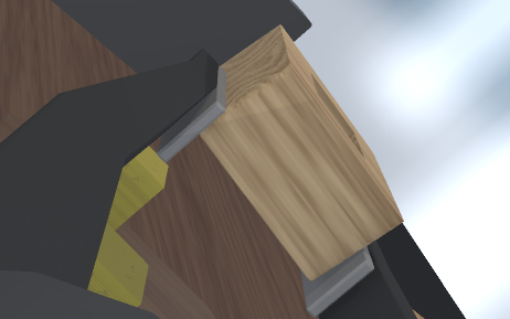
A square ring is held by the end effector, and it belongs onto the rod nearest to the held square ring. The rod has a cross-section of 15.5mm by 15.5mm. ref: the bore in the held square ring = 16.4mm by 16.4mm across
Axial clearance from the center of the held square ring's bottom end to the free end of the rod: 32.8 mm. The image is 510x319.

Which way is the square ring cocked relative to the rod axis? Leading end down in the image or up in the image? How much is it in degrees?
6° up
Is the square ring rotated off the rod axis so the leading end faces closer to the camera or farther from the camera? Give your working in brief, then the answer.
Leading end at (253, 170)
20 mm back along its center line: (333, 116)
If it were straight, that would be at (326, 107)
The difference has a component of 0.3 px farther from the camera
At about 0.59 px/mm, that's 0.3 / 0.59 = 0.5 mm
Its rear end leans asin(0.5 / 20) = 1° that way, so its leading end points closer to the camera
=> closer
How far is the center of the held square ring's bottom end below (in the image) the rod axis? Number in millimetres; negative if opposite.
4.3
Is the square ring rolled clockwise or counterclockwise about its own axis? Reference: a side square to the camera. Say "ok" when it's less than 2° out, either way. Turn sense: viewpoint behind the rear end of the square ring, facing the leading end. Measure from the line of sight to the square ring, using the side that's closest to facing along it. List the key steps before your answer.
Across its leading end, its midline runs from (200, 100) to (304, 239)
Square to the camera, that would run from (204, 95) to (303, 249)
So it's rolled about 19° counterclockwise
=> counterclockwise
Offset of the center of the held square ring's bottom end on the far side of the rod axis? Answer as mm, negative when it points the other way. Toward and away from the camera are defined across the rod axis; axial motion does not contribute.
2.8
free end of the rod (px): (119, 257)
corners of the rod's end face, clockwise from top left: (99, 215), (148, 265), (141, 303), (87, 249)
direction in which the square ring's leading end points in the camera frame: [-0.81, 0.57, 0.10]
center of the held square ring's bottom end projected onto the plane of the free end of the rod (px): (136, 270)
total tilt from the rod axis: 7°
